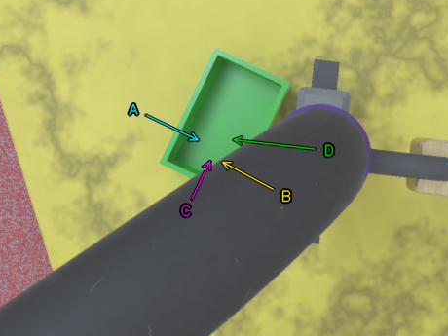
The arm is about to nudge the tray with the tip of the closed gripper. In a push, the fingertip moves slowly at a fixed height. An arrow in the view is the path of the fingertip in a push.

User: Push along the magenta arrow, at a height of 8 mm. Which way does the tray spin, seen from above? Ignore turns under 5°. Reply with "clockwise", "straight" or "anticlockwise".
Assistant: straight
